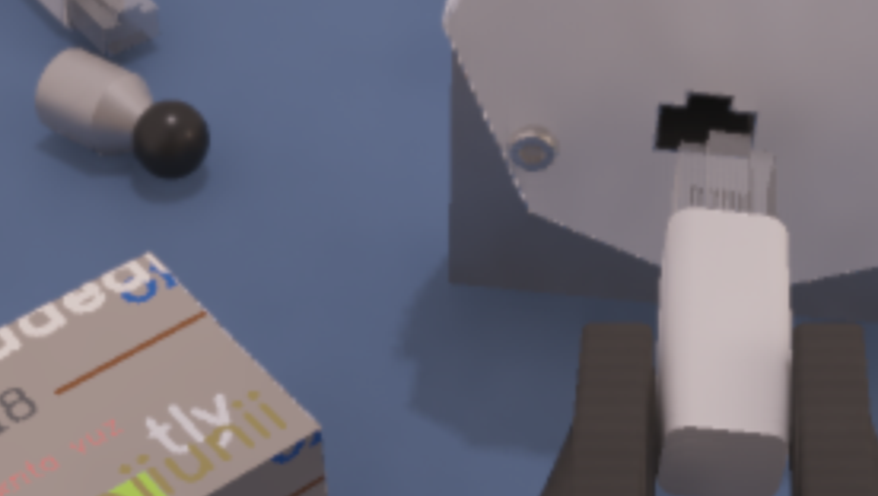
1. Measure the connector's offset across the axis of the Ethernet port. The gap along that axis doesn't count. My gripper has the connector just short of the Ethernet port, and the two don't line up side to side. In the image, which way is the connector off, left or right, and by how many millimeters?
Right, 2.4 mm
